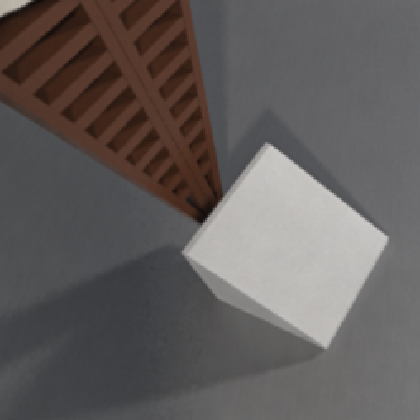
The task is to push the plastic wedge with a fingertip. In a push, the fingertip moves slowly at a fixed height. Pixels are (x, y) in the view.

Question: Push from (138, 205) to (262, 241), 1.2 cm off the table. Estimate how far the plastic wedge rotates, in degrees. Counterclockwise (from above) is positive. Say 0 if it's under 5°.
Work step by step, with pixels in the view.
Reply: In the view, it goes mostly right.
The center of mass is at (283, 246).
The push's line passes through the center of mass.
Pushing right, through the center of mass, slides it with almost no turn.
Answer: 0
